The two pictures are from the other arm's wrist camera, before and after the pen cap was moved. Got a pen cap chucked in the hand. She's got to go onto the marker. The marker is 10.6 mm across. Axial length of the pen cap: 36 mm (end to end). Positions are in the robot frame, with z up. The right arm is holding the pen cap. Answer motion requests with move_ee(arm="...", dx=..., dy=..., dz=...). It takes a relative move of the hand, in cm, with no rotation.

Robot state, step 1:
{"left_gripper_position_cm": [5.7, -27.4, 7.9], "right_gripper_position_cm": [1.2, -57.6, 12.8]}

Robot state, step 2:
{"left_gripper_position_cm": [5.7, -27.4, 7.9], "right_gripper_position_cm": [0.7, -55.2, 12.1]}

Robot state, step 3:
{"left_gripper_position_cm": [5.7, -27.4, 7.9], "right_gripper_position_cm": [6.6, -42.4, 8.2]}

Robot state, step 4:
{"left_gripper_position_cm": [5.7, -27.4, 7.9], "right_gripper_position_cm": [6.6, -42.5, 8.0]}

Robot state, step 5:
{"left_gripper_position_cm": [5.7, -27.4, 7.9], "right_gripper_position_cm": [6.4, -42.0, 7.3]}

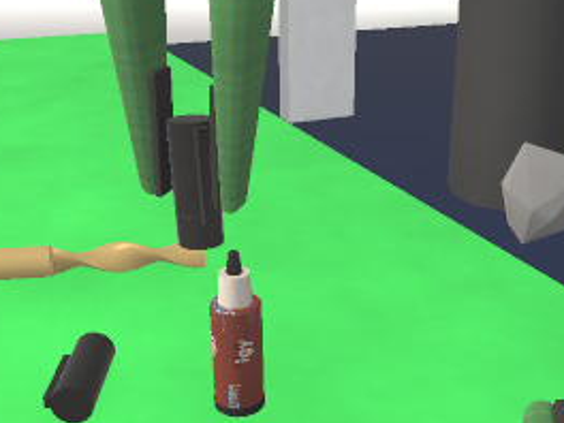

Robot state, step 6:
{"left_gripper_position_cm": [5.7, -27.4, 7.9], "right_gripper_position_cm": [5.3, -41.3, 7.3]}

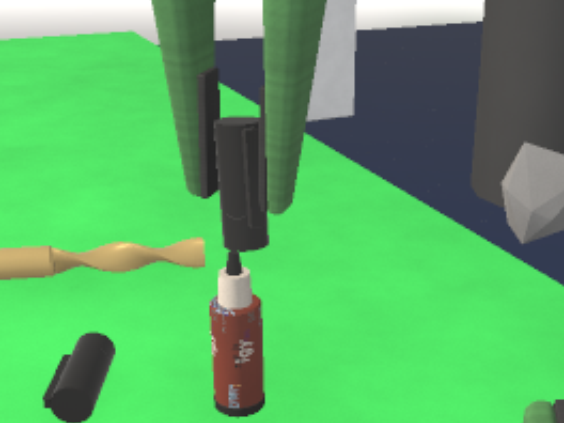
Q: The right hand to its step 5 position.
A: move_ee(arm="right", dx=1.1, dy=-0.7, dz=0.0)
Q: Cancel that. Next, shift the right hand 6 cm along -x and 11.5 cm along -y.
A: move_ee(arm="right", dx=-6.0, dy=-11.5, dz=0.0)
